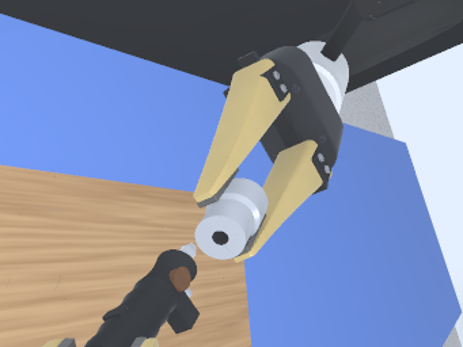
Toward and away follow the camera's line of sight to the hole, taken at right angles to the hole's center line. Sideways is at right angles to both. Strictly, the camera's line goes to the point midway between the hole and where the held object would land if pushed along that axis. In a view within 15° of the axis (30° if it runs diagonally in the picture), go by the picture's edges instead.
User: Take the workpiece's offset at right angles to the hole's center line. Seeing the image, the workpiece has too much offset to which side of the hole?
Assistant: The left

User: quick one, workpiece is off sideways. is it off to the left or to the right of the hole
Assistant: to the left

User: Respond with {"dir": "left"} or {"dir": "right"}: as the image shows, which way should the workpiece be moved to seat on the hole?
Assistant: {"dir": "right"}

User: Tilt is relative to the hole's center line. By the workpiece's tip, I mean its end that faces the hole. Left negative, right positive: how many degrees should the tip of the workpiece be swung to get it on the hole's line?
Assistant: -2.1°

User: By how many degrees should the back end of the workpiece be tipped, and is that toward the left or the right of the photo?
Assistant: 2.1°, toward the right.

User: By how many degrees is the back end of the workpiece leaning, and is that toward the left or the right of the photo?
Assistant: 2.1°, toward the left.
